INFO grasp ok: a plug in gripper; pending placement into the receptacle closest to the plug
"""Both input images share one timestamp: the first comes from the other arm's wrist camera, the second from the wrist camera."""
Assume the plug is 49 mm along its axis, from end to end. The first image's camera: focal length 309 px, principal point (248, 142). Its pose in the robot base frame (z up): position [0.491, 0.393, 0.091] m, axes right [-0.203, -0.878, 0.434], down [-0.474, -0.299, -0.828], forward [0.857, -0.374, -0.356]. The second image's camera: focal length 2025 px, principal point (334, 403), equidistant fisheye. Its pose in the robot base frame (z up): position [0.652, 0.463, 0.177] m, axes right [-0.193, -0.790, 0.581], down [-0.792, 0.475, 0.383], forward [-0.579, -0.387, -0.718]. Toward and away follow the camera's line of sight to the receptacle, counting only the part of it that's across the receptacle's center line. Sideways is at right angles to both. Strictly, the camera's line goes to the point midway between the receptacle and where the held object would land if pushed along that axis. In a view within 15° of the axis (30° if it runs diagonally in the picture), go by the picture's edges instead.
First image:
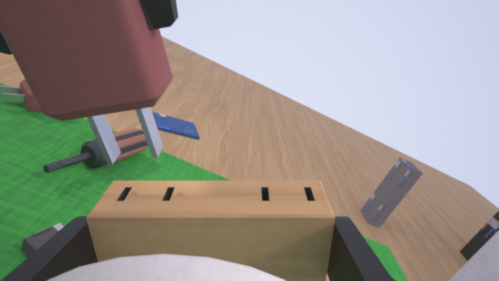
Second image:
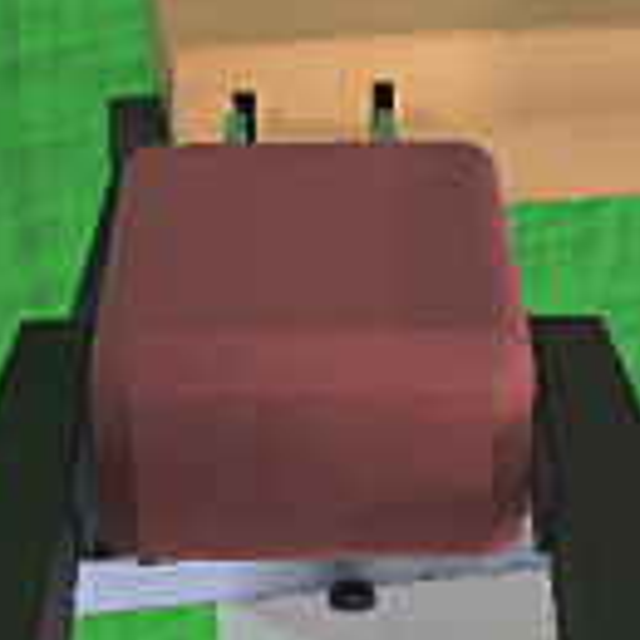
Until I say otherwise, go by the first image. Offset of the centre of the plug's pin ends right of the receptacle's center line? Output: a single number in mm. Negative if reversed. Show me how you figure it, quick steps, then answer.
Tip at (136, 156), receptacle at (146, 193)
Gap along the axis ≈ 10.9 mm
Pushed straight in, it lands at (142, 189)
Its miss has a component of 3.6 px left
Scale that way ≈ 3.64 px/mm
Offset = 3.6 / 3.64 = 1.0 mm
Answer: -1.0
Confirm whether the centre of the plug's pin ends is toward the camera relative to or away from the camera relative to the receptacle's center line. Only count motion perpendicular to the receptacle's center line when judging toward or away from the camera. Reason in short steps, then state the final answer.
The first image: tip at (136, 156), receptacle at (146, 193)
The second image: tip at (310, 143), receptacle at (314, 121)
Let g be the gap along the axis, d the offset away from the first image's camera, and s the offset to the right in the first image
s ≈ -1.0 mm
In the first image it looks 10.8 mm out along the axis: 0.84 g + 0.54 d = 10.8
In the second image it looks 1.6 mm out along the axis: 0.41 g - 0.91 d - 0.01 s = 1.6
Solving: g = 10.8 mm, d = 3.1 mm
Answer: away
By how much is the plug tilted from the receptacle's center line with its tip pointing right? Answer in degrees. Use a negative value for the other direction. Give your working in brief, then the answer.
Tip at (136, 156)
30 mm back along its center line: (94, 48)
If it were straight, that would be at (117, 45)
The difference has a component of 22.9 px left
At about 4.56 px/mm, that's 22.9 / 4.56 = 5.0 mm
Its rear end leans asin(5.0 / 30) = 10° that way, so its tip points right
Answer: +10
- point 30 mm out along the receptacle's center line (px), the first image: (129, 92)
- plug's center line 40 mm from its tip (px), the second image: (312, 399)
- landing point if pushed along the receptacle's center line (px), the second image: (291, 98)
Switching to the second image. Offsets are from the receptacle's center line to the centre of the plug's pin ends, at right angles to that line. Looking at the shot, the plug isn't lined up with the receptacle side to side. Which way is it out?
Left
